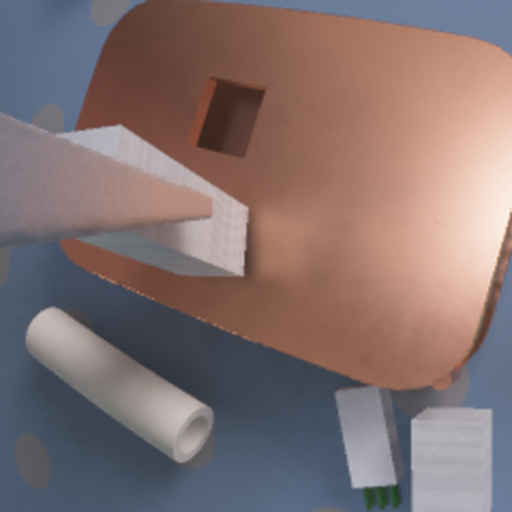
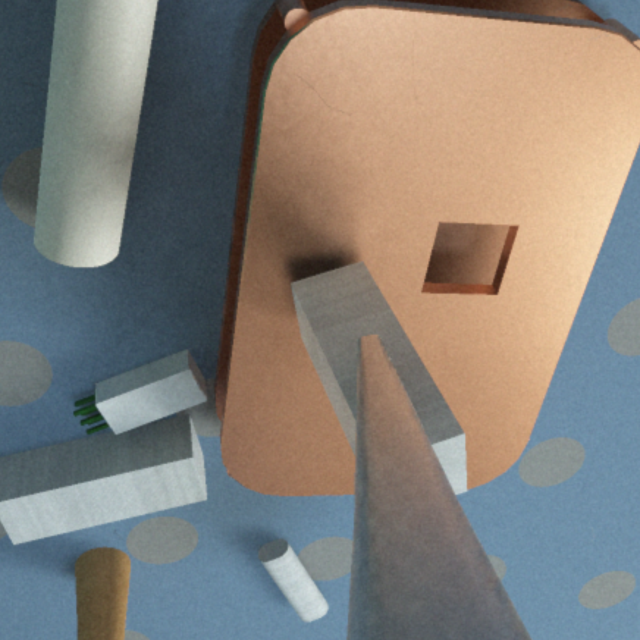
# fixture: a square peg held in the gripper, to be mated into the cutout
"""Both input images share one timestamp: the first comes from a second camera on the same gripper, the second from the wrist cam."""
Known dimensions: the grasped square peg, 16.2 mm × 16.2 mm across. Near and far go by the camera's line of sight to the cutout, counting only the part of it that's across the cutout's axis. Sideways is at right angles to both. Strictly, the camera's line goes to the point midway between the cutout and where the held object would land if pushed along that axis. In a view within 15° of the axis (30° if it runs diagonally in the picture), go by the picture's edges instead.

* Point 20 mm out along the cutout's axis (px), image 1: [179, 92]

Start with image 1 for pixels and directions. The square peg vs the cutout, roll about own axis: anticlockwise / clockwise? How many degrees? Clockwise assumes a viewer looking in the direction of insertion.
17° anticlockwise

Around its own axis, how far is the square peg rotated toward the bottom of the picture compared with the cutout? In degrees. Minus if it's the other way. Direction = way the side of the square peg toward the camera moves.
-17
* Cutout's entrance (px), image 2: [469, 259]
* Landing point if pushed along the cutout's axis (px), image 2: [329, 292]
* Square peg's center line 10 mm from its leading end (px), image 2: [346, 329]

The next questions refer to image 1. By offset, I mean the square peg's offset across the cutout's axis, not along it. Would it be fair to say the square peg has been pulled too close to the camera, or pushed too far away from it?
pulled

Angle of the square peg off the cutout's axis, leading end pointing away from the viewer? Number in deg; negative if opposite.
2

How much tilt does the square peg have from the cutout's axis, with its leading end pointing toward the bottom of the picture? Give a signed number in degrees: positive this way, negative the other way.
8
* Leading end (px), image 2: [331, 300]
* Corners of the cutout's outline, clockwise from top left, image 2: [439, 221], [519, 225], [497, 294], [420, 292]
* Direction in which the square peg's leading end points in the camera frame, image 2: [-0.29, -0.60, 0.75]
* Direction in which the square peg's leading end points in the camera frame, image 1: [0.18, 0.22, 0.96]
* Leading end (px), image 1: [215, 242]
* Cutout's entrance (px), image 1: [225, 116]

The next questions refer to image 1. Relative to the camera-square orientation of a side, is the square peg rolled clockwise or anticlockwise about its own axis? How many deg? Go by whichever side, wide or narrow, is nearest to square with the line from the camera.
22° anticlockwise
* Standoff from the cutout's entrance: 3.0 mm
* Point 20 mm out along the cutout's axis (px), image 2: [499, 313]
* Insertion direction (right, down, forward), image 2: [-0.16, -0.57, 0.81]
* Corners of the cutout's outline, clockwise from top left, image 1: [208, 76], [267, 87], [244, 158], [186, 144]
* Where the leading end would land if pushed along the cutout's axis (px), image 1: [221, 243]

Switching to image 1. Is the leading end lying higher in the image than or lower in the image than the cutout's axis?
Lower

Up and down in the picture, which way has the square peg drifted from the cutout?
Down

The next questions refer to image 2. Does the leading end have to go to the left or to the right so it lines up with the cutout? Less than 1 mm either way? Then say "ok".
Right

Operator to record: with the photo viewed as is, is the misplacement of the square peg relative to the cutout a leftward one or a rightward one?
Leftward
